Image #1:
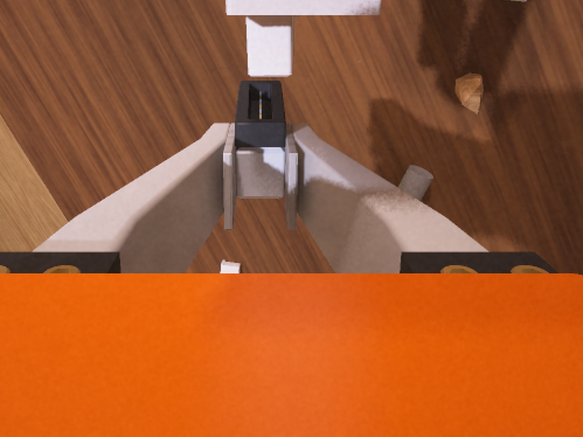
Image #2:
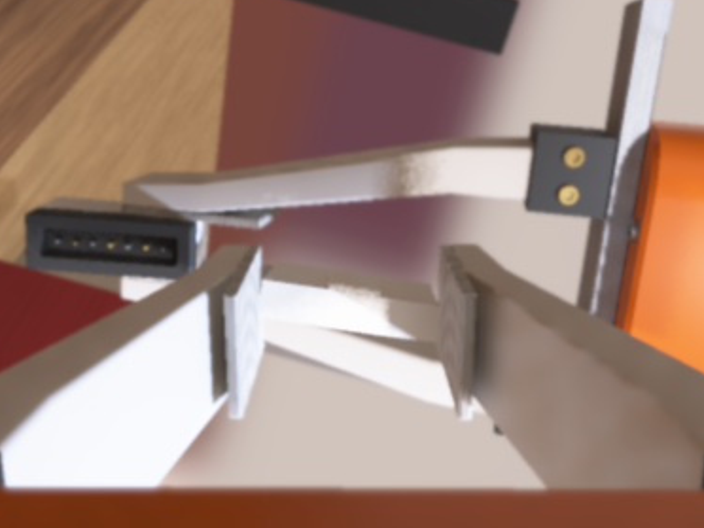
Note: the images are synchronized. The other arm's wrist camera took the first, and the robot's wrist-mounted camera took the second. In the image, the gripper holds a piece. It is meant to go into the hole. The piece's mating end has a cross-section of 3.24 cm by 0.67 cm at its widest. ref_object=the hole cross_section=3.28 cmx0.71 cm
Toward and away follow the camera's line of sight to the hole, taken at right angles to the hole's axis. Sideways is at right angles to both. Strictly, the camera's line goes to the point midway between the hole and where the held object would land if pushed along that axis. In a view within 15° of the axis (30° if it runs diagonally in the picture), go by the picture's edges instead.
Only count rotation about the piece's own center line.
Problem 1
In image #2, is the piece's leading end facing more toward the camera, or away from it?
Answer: Away

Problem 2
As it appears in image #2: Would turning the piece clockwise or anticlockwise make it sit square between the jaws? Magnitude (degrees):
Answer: Anticlockwise, 9°

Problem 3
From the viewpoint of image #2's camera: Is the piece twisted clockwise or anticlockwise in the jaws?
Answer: Clockwise
